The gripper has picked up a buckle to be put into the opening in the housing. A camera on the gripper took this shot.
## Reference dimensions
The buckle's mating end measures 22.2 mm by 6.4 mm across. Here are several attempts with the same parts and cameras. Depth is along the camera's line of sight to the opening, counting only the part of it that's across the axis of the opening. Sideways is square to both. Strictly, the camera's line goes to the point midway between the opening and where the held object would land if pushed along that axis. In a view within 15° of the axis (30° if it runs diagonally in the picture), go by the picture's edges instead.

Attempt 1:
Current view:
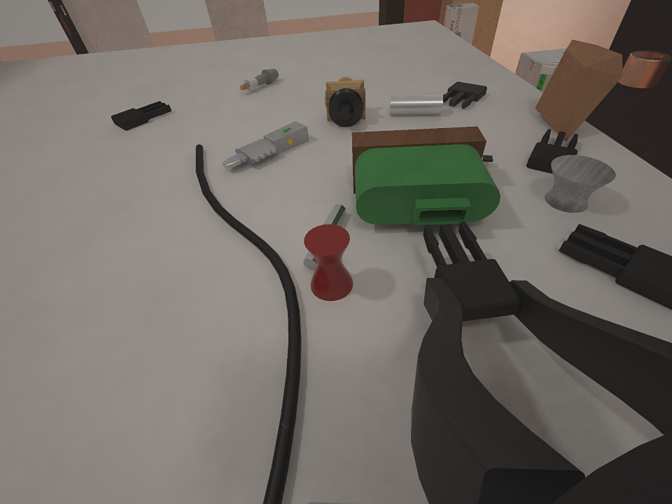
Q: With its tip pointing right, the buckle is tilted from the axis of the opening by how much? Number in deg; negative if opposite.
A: -7

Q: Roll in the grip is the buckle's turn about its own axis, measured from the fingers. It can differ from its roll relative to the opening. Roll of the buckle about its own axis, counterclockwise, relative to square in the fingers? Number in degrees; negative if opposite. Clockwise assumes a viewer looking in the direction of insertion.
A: 5

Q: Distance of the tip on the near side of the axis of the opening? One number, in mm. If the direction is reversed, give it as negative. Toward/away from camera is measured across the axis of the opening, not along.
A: 2.2

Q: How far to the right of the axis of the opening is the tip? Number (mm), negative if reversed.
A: -1.1

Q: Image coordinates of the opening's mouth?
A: (442, 216)

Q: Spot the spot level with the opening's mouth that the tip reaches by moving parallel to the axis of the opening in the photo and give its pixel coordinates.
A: (439, 213)

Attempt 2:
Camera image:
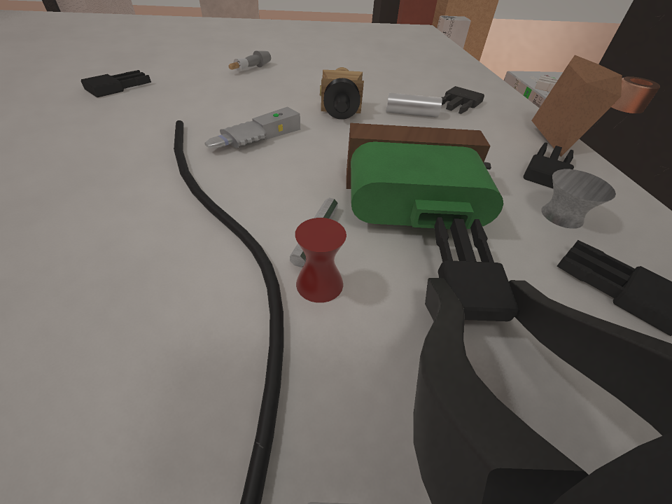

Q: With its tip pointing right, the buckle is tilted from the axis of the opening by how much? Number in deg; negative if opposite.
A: 2

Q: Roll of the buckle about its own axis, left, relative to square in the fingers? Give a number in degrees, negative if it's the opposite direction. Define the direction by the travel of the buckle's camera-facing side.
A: -2

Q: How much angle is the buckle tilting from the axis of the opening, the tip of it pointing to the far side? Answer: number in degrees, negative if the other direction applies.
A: -5

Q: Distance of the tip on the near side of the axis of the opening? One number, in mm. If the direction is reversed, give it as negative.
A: -2.9

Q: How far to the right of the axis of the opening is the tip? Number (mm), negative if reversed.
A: 5.7

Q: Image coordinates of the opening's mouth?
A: (442, 219)

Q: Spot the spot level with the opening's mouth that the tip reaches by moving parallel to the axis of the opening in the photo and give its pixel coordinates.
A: (455, 220)

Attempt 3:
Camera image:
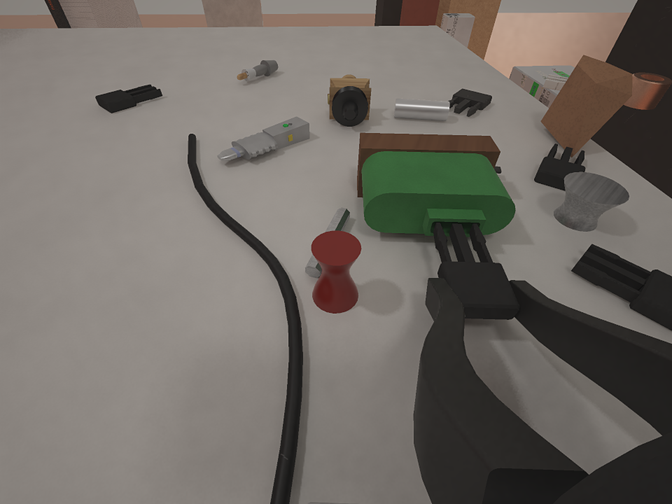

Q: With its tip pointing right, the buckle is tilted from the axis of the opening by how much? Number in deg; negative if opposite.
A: 0

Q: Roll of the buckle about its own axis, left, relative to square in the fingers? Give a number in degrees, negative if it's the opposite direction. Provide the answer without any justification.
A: 0

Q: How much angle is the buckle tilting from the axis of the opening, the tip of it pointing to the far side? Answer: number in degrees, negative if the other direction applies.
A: 0

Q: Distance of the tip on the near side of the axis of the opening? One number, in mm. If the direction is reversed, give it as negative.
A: 0.0

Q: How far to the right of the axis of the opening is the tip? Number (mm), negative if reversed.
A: 0.0

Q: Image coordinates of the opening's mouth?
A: (454, 227)

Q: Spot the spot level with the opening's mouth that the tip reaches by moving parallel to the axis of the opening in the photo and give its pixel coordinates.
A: (454, 227)

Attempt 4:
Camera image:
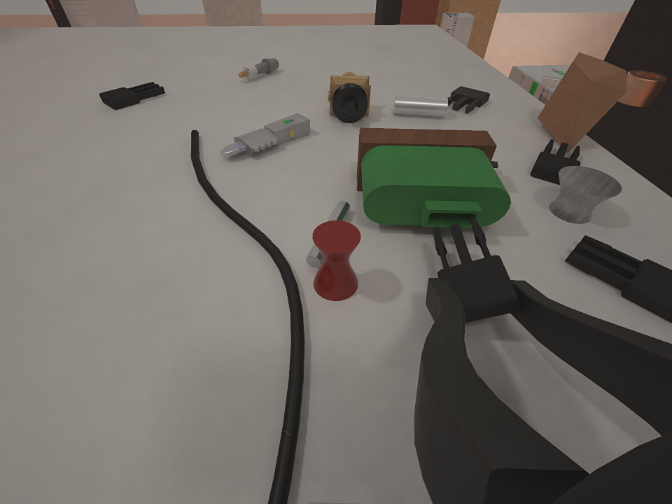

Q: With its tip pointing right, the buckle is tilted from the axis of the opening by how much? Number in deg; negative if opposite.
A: 0

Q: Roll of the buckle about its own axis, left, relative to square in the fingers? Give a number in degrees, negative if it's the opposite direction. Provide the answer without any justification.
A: 26

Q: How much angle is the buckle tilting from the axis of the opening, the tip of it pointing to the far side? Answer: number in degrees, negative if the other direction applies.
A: 0

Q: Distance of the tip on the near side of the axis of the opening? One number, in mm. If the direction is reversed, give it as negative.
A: 0.0

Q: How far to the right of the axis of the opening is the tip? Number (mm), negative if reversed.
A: 0.0

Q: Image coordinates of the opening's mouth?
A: (451, 219)

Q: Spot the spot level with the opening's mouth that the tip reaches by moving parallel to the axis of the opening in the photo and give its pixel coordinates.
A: (451, 219)

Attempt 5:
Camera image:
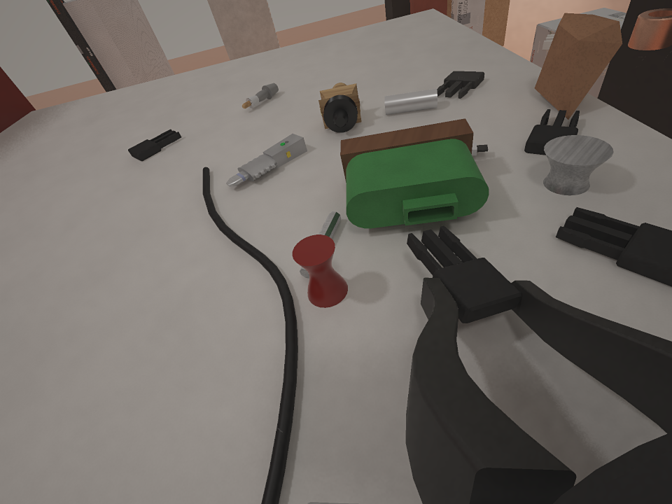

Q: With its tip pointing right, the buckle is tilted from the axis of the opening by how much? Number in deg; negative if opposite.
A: -21

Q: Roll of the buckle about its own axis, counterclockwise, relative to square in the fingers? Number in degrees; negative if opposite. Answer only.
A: 1

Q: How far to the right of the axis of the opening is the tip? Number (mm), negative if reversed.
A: -5.0

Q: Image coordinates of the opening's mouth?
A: (430, 214)

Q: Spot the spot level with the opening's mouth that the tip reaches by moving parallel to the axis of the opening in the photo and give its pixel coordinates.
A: (420, 215)
